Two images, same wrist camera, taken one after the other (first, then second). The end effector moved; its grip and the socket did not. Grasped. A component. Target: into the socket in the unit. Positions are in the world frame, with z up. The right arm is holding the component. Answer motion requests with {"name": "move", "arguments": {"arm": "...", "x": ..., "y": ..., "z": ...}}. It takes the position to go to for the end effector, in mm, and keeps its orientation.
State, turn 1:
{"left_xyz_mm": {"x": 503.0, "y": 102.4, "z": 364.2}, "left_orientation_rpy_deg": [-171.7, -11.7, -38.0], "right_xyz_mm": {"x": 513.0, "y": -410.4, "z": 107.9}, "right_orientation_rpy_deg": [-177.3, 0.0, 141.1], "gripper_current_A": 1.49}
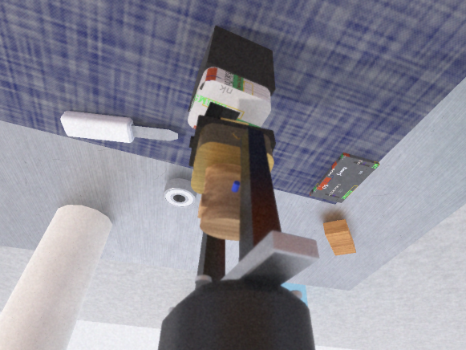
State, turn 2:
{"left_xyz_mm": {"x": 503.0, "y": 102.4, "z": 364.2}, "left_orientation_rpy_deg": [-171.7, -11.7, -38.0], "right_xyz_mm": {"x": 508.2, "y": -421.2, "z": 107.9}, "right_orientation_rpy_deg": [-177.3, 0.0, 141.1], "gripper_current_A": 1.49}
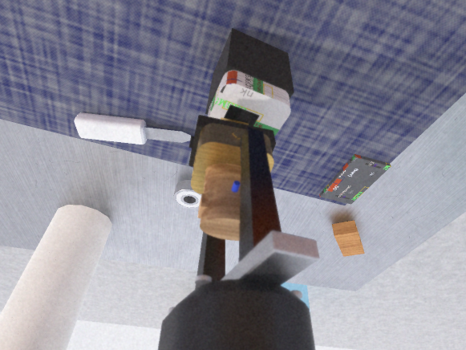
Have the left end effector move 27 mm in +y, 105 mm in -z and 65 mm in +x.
{"name": "move", "arguments": {"arm": "left", "x": 568.0, "y": 129.4, "z": 259.2}}
